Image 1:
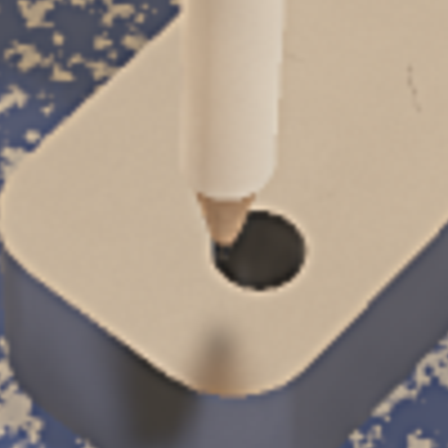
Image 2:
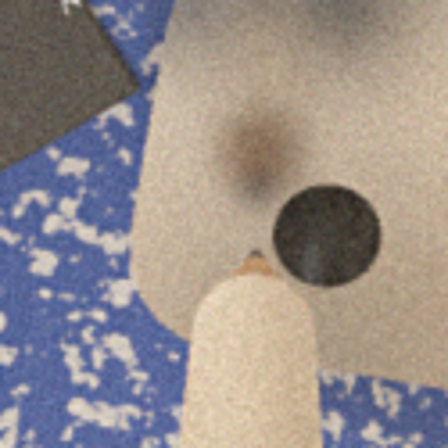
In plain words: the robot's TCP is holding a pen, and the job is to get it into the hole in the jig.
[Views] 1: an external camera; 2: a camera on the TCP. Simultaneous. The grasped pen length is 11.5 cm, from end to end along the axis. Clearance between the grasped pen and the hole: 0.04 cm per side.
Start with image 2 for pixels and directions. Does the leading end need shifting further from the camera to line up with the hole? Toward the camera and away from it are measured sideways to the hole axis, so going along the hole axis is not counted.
Yes
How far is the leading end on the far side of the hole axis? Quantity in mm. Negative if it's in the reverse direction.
-1.2
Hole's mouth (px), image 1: [258, 250]
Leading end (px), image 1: [222, 255]
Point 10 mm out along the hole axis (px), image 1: [261, 203]
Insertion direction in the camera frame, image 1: [-0.01, 0.57, 0.82]
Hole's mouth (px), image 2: [327, 236]
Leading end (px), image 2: [256, 254]
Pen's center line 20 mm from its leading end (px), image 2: [253, 333]
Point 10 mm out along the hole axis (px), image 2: [330, 270]
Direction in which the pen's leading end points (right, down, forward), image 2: [-0.02, -0.21, 0.98]
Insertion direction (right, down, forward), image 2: [-0.02, -0.21, 0.98]
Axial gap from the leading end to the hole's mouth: 7.9 mm
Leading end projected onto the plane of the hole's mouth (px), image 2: [256, 227]
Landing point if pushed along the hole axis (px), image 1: [221, 291]
